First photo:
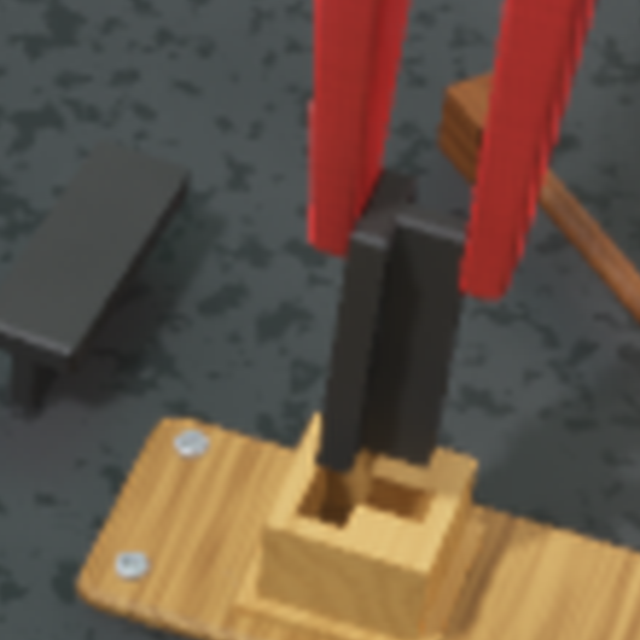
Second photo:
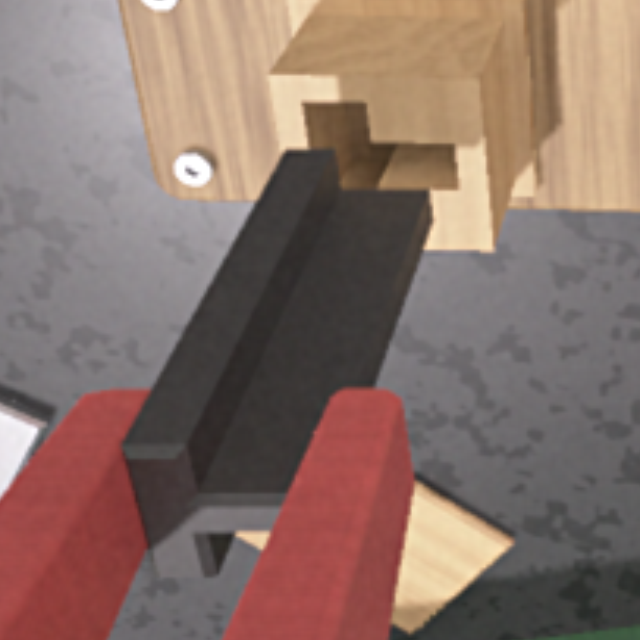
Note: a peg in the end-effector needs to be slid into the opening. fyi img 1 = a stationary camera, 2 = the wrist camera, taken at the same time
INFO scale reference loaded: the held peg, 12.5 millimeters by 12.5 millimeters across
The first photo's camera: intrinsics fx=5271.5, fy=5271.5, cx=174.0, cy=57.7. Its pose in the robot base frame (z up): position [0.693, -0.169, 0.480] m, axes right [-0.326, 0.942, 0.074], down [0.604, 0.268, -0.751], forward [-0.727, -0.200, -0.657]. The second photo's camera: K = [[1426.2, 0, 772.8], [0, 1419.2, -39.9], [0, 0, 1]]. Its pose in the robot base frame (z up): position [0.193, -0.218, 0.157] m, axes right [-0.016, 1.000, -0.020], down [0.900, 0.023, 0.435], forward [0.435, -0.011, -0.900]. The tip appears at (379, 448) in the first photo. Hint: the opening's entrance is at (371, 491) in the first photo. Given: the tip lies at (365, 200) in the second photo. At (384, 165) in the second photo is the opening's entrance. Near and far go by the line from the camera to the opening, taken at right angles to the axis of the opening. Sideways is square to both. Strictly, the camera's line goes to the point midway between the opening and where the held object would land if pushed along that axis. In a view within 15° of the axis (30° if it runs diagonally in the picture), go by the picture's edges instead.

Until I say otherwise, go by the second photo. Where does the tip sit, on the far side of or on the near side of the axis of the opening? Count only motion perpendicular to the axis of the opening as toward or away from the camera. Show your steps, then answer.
The second photo: tip at (365, 200), opening at (384, 165)
The first photo: tip at (379, 448), opening at (371, 491)
Let g be the gap along the axis, d the offset away from the second photo's camera, and s the offset to the right in the second photo
s ≈ -0.1 mm
In the second photo it looks 3.5 mm out along the axis: 0.61 g + 0.8 d = 3.5
In the first photo it looks 5.1 mm out along the axis: 0.7 g - 0.56 d - 0.44 s = 5.1
Solving: g = 6.7 mm, d = -0.7 mm
Answer: near side
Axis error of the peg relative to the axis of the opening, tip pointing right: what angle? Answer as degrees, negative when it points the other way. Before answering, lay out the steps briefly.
Tip at (365, 200)
30 mm back along its center line: (260, 440)
If it were straight, that would be at (252, 440)
The difference has a component of 7.5 px right
At about 13.96 px/mm, that's 7.5 / 13.96 = 0.5 mm
Its tail end leans asin(0.5 / 30) = 1° that way, so its tip points left
Answer: -1
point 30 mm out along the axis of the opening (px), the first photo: (397, 305)
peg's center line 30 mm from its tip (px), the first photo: (411, 261)
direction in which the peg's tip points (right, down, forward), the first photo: [-0.09, 0.74, 0.66]
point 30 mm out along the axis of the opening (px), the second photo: (281, 383)
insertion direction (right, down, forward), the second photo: [0.02, -0.43, 0.90]
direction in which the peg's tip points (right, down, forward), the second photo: [0.00, -0.44, 0.90]
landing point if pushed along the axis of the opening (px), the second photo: (385, 160)
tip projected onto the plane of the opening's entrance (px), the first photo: (374, 488)
